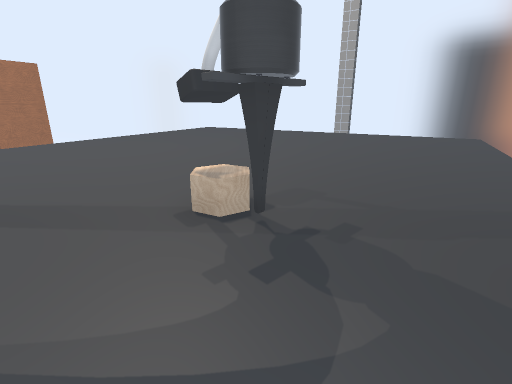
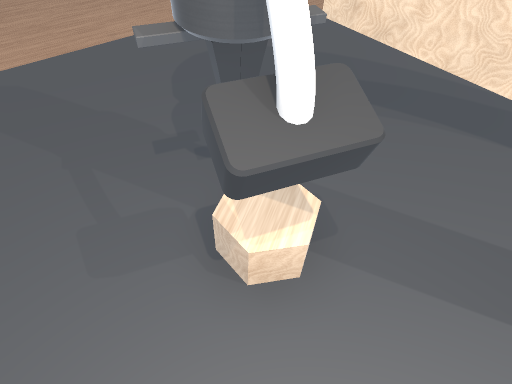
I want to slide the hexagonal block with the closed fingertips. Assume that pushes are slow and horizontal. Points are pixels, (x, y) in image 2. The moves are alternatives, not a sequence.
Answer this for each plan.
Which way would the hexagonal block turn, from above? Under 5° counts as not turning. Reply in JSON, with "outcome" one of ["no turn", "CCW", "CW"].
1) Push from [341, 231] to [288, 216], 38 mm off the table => {"outcome": "no turn"}
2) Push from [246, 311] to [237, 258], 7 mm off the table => {"outcome": "CW"}
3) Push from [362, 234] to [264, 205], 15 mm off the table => {"outcome": "CCW"}
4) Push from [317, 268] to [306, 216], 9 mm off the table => {"outcome": "CCW"}
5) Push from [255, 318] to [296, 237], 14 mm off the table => {"outcome": "CCW"}
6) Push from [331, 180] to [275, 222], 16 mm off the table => {"outcome": "no turn"}
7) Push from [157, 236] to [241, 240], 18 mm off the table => {"outcome": "CCW"}
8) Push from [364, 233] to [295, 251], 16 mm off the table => {"outcome": "CW"}
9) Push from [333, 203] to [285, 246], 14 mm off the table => {"outcome": "CW"}
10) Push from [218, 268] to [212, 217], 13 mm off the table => {"outcome": "CW"}
